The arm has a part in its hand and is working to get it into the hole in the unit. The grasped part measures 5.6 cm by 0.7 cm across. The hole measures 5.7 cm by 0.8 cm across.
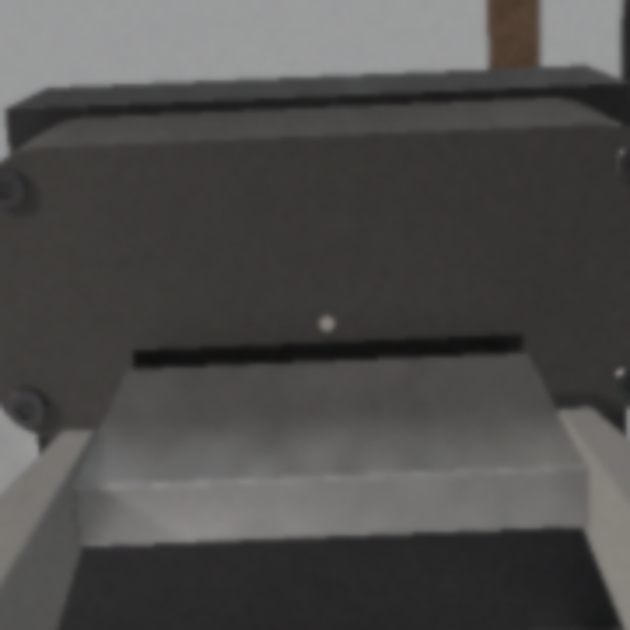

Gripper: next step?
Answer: It's lined up and straight, so push it straight in.
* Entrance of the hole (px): (329, 368)
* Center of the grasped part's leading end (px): (328, 385)
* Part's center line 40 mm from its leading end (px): (330, 484)
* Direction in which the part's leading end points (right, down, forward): [-0.01, -0.27, 0.96]
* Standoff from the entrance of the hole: 8 mm
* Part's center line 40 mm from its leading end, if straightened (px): (332, 484)
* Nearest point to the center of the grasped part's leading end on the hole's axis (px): (329, 384)
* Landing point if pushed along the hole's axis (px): (328, 368)
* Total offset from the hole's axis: 0 mm
